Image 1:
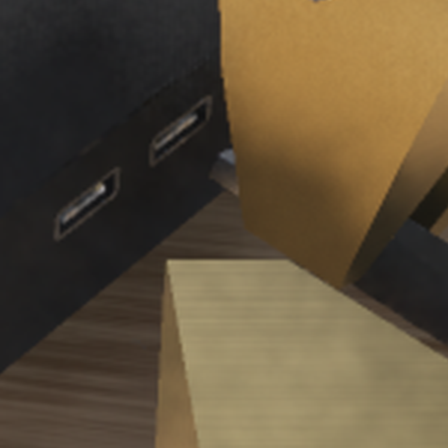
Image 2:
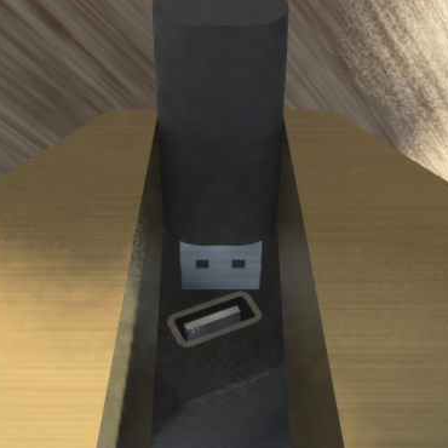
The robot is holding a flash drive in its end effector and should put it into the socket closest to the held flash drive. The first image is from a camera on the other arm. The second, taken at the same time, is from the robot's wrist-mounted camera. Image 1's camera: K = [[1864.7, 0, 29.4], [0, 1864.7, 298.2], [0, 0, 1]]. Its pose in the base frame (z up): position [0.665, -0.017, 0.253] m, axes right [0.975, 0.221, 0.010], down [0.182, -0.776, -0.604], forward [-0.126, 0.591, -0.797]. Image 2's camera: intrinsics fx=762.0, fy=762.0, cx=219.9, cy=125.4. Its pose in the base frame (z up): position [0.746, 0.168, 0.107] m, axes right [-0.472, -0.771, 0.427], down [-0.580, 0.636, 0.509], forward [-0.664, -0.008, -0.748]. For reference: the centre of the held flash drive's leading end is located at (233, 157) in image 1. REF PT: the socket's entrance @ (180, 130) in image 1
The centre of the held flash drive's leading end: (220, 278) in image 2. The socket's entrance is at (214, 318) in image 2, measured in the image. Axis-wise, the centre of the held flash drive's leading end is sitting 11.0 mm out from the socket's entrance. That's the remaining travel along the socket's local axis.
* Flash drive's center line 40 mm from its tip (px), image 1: (441, 290)
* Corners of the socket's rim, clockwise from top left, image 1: (154, 140), (207, 99), (204, 121), (152, 162)
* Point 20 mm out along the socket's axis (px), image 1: (275, 197)
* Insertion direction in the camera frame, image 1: [-0.71, -0.56, 0.42]
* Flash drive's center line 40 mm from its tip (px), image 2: (220, 53)
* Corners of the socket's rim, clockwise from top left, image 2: (172, 319), (242, 295), (256, 316), (185, 342)
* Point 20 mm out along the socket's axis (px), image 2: (215, 225)
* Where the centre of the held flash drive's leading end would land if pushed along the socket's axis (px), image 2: (219, 327)
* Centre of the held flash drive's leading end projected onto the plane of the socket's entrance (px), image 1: (181, 121)
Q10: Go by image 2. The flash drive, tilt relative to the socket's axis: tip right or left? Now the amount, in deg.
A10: 0 degrees
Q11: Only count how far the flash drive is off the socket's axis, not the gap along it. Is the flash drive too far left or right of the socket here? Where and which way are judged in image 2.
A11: right
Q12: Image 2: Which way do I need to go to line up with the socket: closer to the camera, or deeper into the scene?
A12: Deeper into the scene.
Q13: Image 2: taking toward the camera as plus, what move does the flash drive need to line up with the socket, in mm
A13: -2.0 mm
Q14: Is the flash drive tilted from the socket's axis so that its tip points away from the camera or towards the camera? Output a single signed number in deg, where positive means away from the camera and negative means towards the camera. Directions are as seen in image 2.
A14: 2
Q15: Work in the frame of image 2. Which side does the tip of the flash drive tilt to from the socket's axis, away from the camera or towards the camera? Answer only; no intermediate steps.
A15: Away
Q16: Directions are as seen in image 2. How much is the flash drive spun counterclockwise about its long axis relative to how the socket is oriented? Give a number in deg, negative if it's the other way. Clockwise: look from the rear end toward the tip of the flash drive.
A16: -25
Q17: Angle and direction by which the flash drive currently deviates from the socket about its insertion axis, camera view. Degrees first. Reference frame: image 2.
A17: 25° clockwise
